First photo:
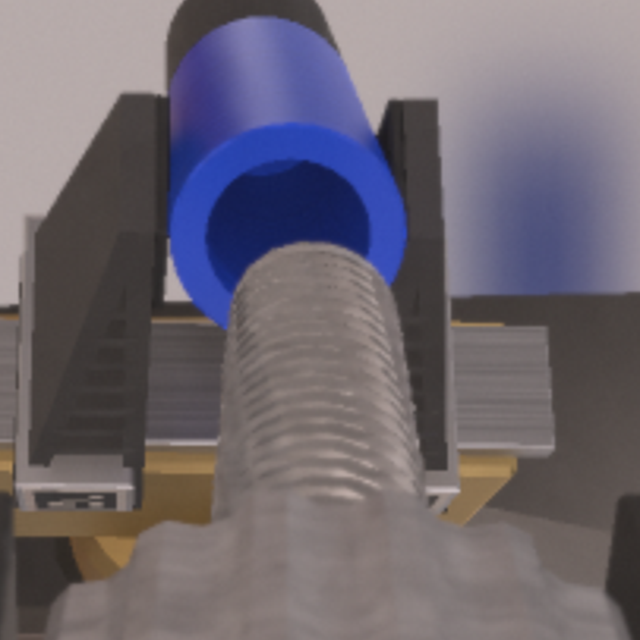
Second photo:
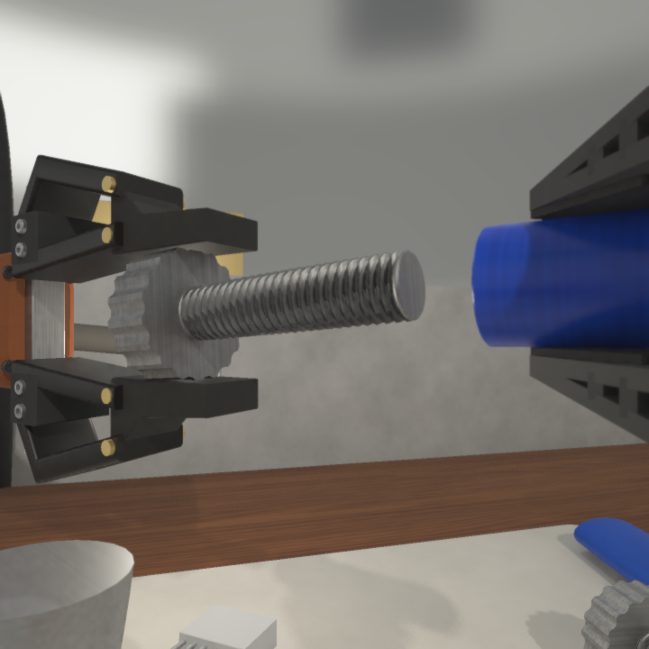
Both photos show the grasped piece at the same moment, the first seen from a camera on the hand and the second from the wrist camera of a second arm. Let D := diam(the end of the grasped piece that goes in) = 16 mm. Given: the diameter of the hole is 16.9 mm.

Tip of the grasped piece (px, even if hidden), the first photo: (312, 317)
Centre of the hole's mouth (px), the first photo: (288, 238)
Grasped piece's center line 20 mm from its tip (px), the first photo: (316, 415)
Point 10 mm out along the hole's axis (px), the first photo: (295, 274)
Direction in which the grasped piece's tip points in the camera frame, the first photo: [0.05, -0.42, 0.91]
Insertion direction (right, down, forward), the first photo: [-0.02, -0.41, 0.91]
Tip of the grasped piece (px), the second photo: (412, 284)
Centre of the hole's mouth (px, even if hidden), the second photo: (489, 287)
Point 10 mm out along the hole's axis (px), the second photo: (441, 289)
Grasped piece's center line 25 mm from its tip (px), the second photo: (316, 297)
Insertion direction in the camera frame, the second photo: [0.84, -0.01, -0.55]
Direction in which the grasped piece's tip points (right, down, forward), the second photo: [0.84, -0.08, -0.54]
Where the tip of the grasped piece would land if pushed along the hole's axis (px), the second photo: (486, 280)
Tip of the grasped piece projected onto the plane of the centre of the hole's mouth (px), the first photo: (298, 256)
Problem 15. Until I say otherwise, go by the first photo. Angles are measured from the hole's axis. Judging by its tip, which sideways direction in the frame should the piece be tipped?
Left
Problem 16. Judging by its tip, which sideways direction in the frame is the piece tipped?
Right
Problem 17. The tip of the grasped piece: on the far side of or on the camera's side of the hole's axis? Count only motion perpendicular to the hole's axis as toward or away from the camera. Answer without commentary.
Far side
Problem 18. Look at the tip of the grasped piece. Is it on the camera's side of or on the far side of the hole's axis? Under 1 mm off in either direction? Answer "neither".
Far side
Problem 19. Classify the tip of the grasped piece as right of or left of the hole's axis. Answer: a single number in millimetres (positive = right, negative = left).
+0.6
